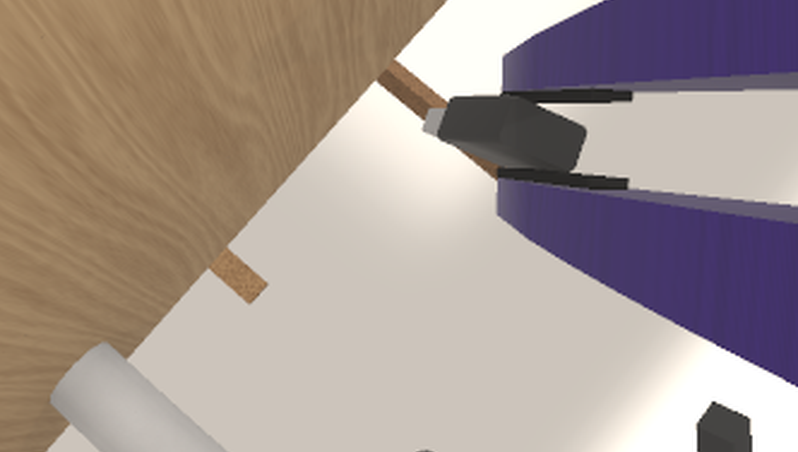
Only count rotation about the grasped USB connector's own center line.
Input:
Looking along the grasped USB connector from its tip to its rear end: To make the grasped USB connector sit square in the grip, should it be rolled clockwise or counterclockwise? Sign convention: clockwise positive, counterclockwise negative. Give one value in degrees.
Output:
19
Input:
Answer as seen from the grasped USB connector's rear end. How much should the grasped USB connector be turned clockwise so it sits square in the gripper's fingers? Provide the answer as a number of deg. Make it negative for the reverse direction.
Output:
-19
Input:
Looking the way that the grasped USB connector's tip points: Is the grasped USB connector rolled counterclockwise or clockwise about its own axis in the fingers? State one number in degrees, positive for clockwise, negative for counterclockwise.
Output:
19
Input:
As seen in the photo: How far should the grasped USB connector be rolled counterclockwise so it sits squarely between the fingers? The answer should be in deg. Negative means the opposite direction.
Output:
19
